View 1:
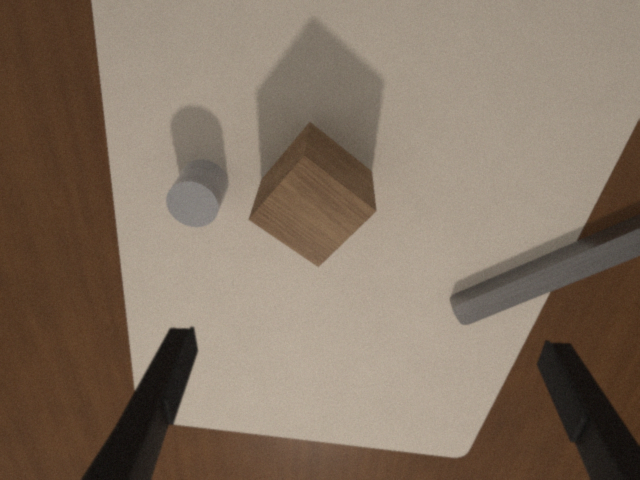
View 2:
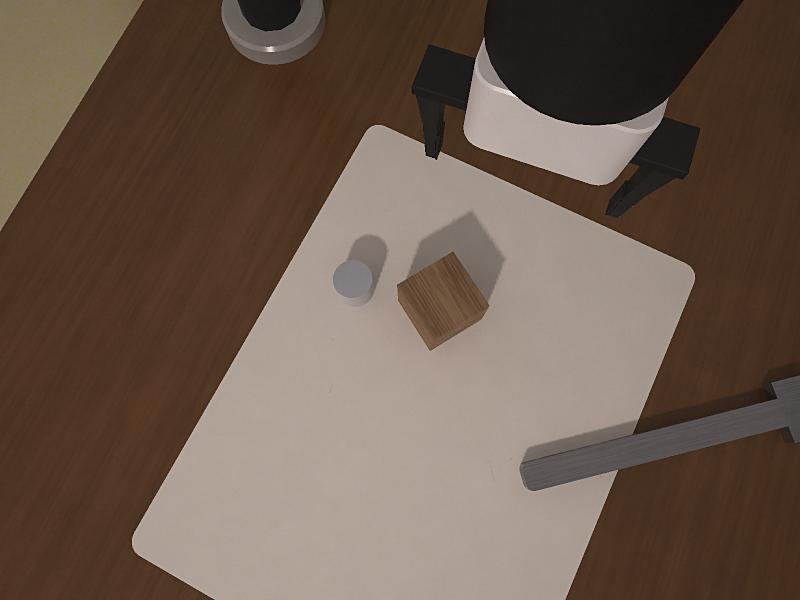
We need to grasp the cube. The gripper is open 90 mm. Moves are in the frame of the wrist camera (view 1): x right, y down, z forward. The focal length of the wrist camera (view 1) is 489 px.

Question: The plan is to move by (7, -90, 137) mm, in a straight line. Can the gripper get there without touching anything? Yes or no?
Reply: Yes

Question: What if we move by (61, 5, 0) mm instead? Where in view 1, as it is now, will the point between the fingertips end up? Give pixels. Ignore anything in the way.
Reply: (598, 364)
